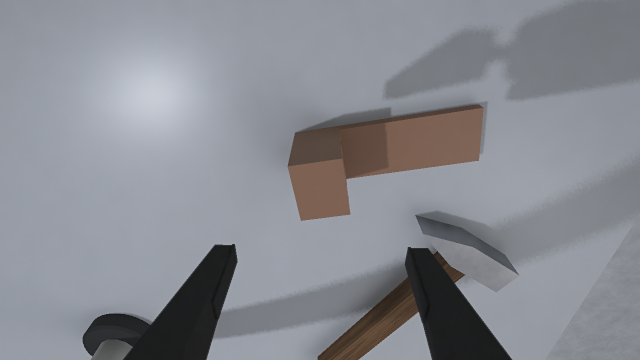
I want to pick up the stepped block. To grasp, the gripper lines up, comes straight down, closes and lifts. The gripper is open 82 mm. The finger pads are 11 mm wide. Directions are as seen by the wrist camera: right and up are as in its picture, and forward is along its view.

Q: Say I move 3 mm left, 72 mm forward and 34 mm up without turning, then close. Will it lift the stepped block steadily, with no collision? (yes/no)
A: no

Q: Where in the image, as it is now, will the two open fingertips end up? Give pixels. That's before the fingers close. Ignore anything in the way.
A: [259, 181] and [374, 182]

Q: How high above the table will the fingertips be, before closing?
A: 70 mm

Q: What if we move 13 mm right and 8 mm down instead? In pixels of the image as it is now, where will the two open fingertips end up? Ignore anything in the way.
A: [262, 269] and [432, 272]

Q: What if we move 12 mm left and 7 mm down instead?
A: [212, 267] and [381, 270]

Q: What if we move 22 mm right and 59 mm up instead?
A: [282, 131] and [451, 134]

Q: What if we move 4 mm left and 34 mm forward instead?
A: [245, 238] and [384, 241]
